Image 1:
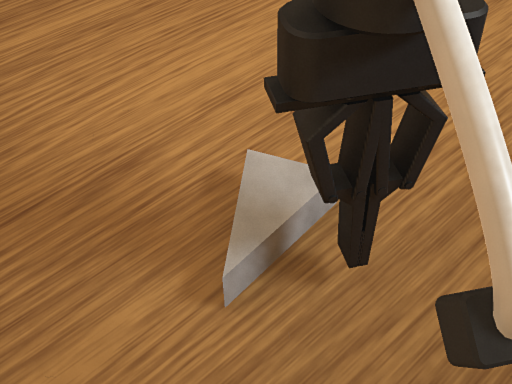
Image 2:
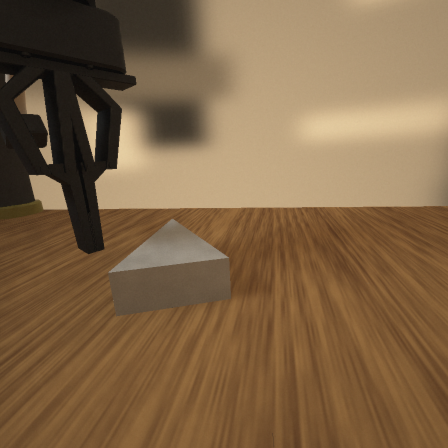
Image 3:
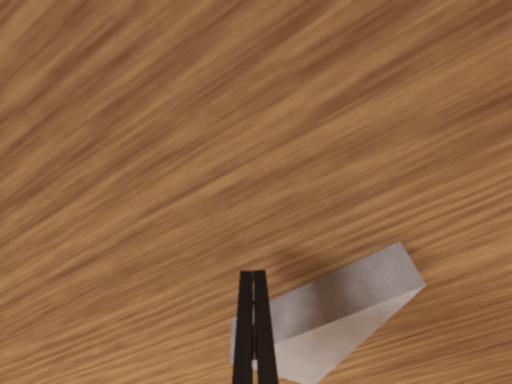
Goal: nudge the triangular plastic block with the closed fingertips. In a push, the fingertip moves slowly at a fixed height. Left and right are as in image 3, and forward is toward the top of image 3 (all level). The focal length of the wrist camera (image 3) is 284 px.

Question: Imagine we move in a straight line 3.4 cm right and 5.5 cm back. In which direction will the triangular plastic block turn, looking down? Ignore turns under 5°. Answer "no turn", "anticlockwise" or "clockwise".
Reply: no turn

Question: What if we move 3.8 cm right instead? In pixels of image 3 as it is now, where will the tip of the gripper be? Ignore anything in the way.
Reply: (331, 282)

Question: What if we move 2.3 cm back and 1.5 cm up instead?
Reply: (253, 339)

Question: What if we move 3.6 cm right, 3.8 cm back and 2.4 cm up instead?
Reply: (327, 372)
